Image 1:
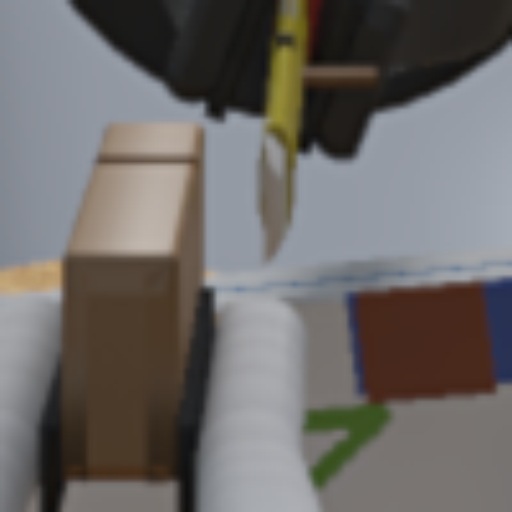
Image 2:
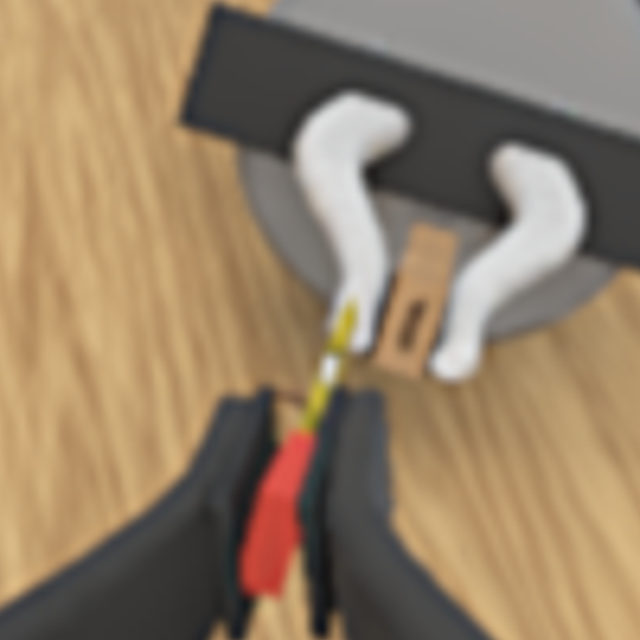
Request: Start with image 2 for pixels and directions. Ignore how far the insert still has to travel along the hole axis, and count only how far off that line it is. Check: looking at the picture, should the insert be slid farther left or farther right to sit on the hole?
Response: Farther right
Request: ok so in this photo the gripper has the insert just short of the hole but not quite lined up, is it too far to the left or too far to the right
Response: too far to the left
